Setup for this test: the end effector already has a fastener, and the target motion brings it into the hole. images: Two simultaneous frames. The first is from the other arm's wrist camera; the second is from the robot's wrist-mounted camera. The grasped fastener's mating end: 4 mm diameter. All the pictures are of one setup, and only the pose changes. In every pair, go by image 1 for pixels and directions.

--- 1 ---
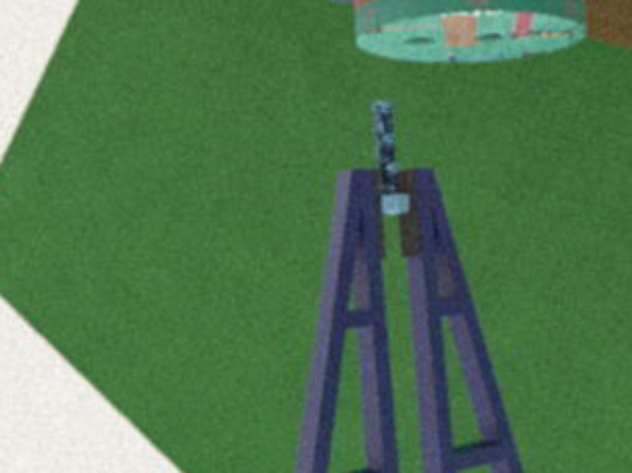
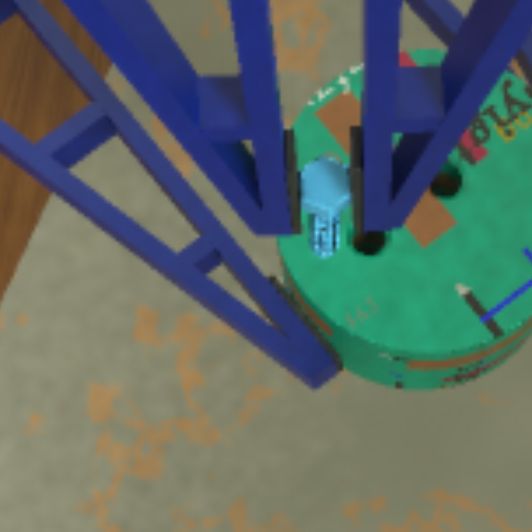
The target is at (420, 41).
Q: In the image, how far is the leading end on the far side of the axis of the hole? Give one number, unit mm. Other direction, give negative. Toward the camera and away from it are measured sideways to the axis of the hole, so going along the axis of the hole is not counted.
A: 0.7

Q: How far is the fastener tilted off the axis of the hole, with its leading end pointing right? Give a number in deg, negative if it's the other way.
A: -2

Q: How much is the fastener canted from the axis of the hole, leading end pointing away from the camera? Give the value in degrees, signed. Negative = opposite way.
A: 1
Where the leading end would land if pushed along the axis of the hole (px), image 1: (380, 43)

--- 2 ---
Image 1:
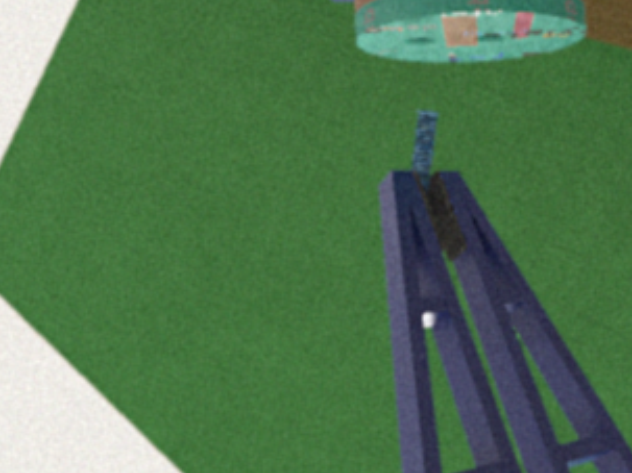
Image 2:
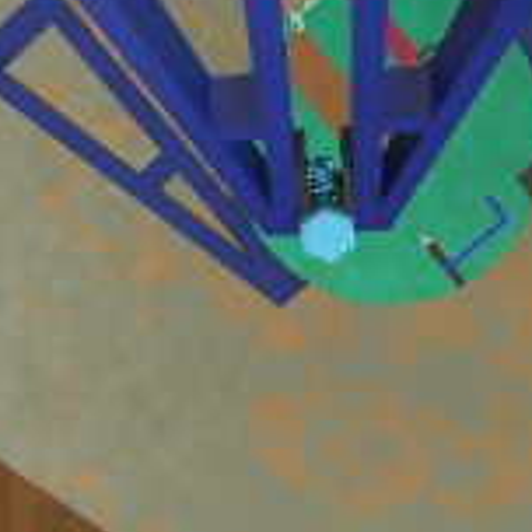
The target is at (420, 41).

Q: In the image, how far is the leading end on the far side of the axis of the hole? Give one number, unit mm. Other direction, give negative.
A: -4.2

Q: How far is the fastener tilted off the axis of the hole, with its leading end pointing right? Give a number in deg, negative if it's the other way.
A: 9

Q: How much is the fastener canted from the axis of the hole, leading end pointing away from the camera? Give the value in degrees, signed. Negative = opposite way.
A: -16
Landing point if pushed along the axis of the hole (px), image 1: (425, 36)

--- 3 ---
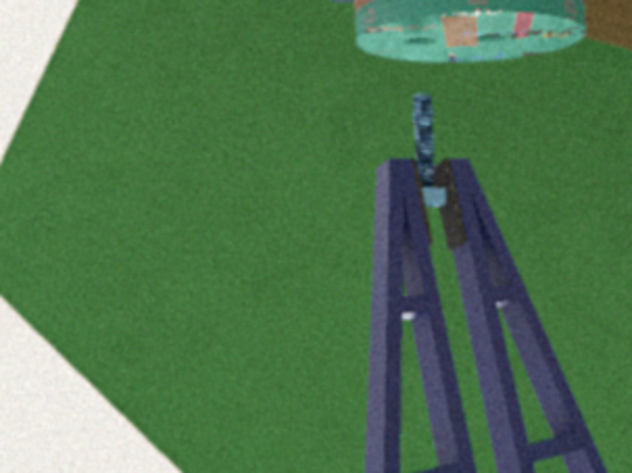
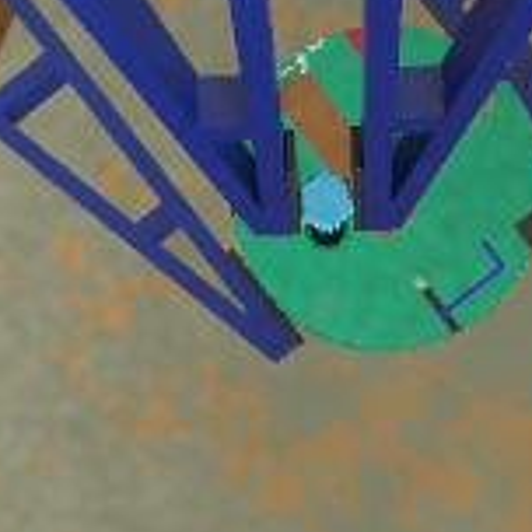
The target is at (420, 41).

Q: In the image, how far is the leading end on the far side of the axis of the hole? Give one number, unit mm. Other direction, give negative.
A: 0.0

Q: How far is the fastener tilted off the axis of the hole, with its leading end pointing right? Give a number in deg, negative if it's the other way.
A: 0

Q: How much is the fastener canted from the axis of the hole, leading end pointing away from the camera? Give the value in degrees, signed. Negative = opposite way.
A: 0
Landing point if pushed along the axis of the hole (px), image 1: (420, 41)

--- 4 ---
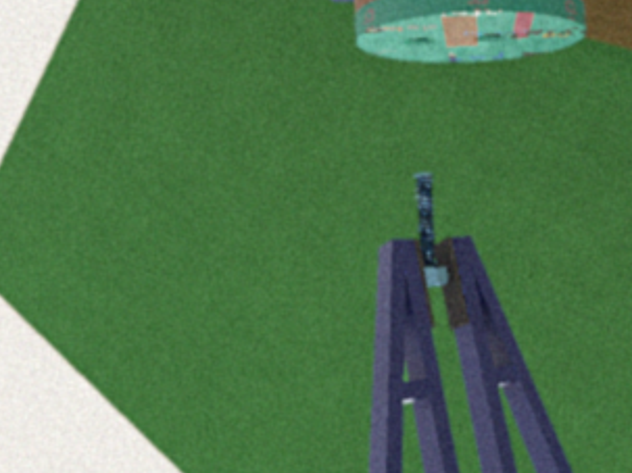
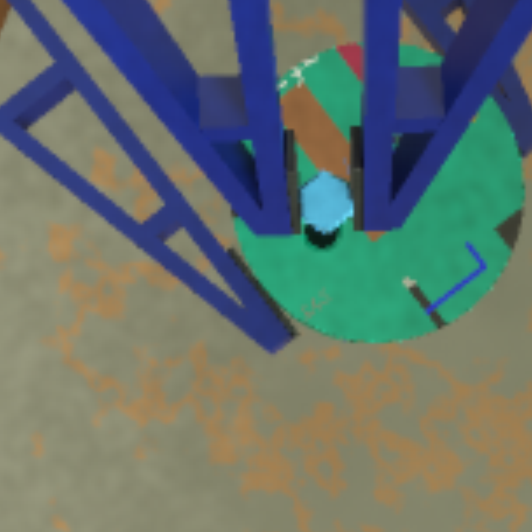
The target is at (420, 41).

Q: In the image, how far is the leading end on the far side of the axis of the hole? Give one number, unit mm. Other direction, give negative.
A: 0.5

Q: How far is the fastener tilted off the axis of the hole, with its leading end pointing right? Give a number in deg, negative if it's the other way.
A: 0

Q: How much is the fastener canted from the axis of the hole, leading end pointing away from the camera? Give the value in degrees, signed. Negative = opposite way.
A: 0
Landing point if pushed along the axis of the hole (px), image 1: (418, 42)
